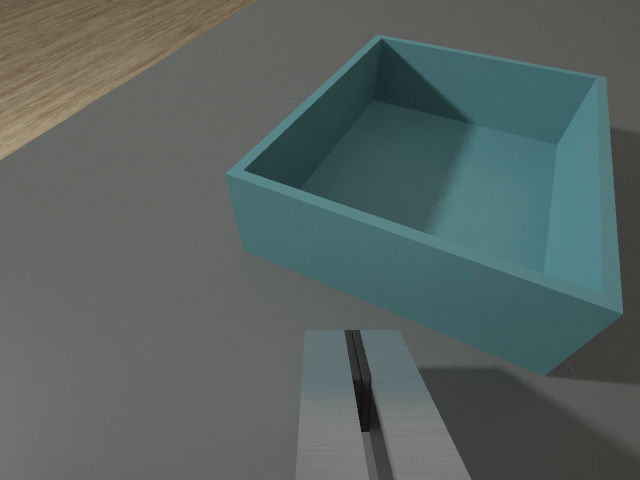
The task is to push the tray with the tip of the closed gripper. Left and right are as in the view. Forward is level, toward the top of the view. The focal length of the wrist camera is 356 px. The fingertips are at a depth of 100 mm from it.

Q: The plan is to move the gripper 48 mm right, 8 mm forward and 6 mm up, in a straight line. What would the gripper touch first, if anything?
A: The tray

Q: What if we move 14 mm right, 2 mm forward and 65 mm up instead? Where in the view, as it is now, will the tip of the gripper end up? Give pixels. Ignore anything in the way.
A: [479, 150]
